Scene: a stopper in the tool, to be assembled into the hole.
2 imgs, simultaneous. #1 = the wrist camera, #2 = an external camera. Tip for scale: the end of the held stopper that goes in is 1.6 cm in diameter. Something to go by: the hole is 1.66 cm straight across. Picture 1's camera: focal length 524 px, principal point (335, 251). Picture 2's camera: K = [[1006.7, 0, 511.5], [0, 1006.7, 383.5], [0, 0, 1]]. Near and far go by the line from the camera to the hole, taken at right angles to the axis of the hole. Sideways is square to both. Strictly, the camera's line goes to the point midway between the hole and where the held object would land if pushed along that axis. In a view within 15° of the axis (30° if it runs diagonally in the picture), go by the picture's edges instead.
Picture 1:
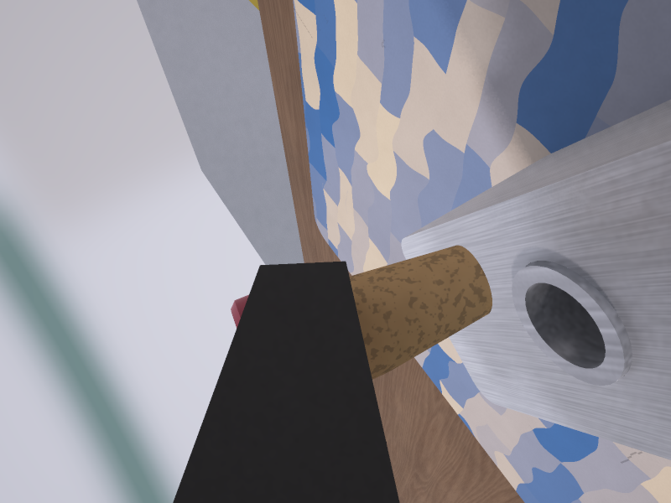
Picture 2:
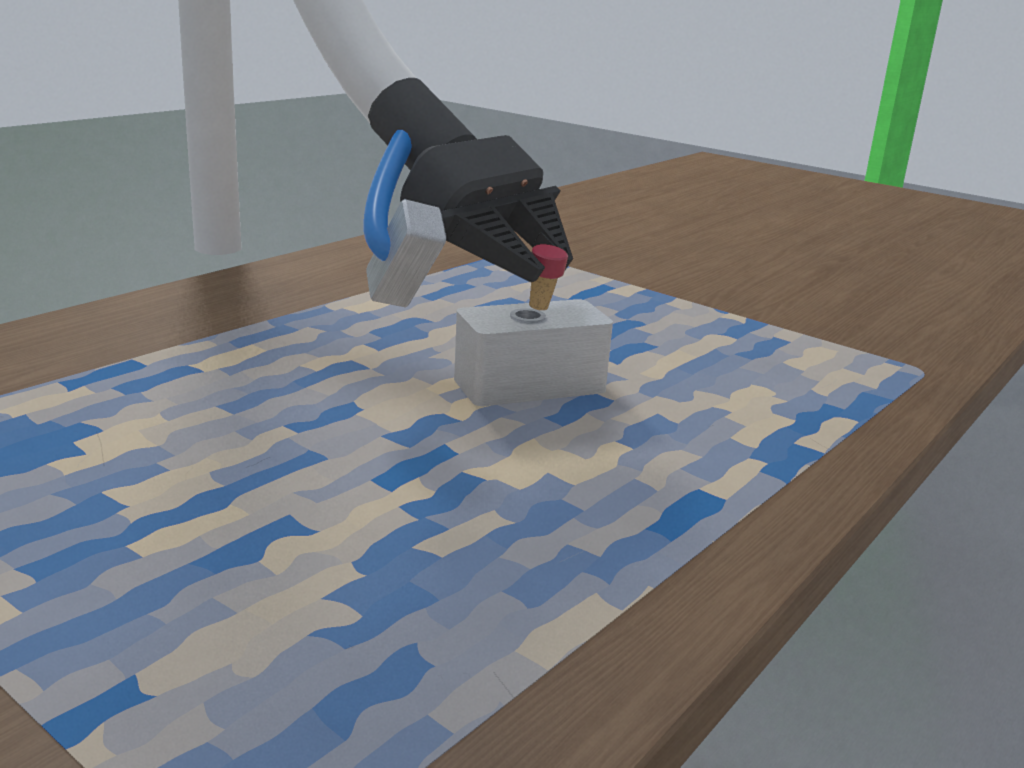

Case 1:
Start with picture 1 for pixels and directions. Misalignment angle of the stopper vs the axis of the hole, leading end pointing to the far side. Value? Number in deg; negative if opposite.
-2
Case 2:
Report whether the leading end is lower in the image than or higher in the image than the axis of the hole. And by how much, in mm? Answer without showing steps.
14 mm higher
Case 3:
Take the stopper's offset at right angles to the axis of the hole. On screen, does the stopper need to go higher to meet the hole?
No
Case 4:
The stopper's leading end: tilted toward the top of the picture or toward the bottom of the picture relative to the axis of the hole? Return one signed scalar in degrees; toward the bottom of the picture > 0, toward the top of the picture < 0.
+9
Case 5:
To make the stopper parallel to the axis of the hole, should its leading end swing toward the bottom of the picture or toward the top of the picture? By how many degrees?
9 degrees up
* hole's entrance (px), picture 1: (562, 325)
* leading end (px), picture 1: (470, 280)
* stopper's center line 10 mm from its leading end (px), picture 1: (416, 303)
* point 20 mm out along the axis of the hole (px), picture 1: (471, 389)
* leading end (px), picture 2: (538, 306)
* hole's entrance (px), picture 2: (528, 314)
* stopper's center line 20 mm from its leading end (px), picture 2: (544, 277)
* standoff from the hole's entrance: 11 mm
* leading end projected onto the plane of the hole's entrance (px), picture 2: (537, 322)
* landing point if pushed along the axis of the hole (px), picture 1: (519, 249)
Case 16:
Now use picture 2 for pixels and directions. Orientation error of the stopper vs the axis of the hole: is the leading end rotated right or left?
left
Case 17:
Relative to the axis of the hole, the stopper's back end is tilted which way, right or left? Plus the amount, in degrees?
7 degrees right
